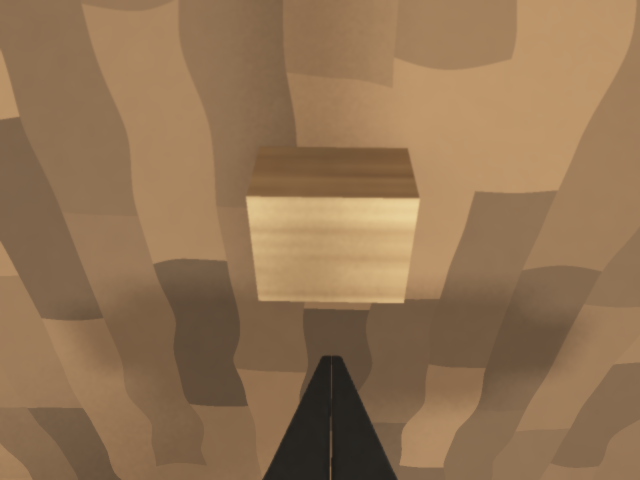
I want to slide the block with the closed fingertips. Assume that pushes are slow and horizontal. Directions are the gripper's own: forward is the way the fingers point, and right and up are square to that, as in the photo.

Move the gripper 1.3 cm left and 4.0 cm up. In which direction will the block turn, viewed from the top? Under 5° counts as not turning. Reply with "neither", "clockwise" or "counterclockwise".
clockwise

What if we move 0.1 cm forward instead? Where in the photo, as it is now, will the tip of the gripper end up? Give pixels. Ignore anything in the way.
(331, 359)
